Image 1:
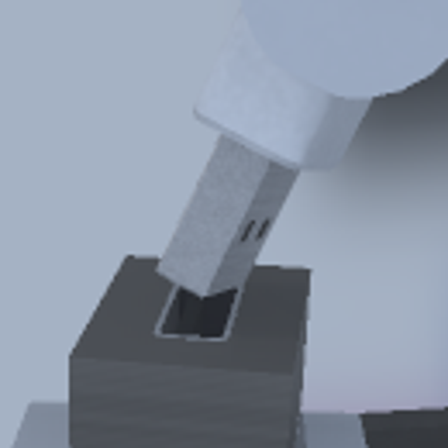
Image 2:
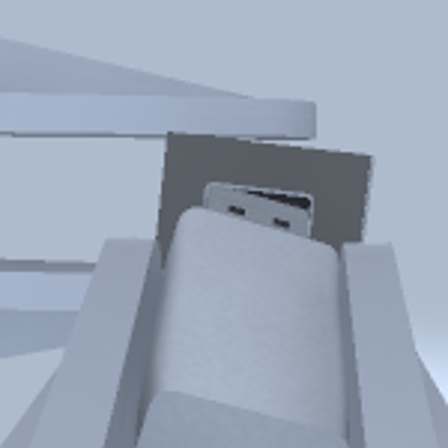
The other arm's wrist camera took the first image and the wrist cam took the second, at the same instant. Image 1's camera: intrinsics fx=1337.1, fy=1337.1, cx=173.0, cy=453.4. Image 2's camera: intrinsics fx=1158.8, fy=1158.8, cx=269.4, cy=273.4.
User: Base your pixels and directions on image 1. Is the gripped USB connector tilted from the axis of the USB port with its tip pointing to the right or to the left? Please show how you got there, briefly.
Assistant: Tip at (200, 280)
10 mm back along its center line: (255, 168)
If it were straight, that would be at (204, 158)
The difference has a component of 51.3 px to the right
At about 12.68 px/mm, that's 51.3 / 12.68 = 4.0 mm
Its tail end leans asin(4.0 / 10) = 24° that way, so its tip points to the left
So: left
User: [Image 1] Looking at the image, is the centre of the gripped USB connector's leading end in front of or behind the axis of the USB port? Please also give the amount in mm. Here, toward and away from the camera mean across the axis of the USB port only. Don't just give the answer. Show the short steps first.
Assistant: Tip at (200, 280), USB port at (200, 308)
Gap along the axis ≈ 2.5 mm
Pushed straight in, it lands at (199, 308)
Its miss has a component of 0.1 px away from the viewer
Scale that way ≈ 4.3 px/mm
Offset = 0.1 / 4.3 = 0.0 mm
So: 0.0 mm
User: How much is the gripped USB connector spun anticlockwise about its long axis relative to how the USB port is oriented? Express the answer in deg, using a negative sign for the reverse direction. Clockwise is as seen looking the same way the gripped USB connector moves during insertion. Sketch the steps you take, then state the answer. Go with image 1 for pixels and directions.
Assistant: Across its tip, its midline runs from (176, 267) to (223, 293)
Matched to the USB port, that would run from (175, 267) to (225, 292)
So it's rolled about 13° clockwise
So: -13
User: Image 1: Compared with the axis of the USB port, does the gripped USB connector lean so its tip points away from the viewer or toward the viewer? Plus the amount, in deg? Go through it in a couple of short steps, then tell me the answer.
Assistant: If it were straight, the gripped USB connector would be seen about 71° from end-on
It's seen about 79° from end-on
Its tail end leans 79 - 71 = 8° away from the viewer, so its tip points toward the viewer
So: 8° toward
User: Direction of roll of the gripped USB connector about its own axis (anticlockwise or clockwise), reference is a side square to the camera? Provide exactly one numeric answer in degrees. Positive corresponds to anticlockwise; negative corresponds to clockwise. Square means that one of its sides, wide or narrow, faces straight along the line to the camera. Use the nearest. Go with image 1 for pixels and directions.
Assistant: -13
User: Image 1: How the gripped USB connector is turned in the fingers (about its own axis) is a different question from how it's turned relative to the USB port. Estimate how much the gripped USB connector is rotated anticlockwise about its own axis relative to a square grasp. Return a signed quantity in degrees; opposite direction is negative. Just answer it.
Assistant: -16
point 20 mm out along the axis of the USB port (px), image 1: (209, 60)
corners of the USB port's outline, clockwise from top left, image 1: (181, 281), (239, 285), (222, 339), (158, 334)
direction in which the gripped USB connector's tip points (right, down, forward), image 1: [-0.43, 0.85, 0.32]
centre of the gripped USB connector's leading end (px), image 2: (254, 212)
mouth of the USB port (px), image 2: (257, 212)
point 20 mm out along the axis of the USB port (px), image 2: (229, 218)
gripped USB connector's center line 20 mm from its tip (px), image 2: (249, 295)
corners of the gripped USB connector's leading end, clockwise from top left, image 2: (211, 181), (308, 209), (296, 241), (201, 214)
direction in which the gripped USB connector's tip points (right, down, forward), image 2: [0.01, -0.48, 0.88]
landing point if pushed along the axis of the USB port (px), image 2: (257, 211)
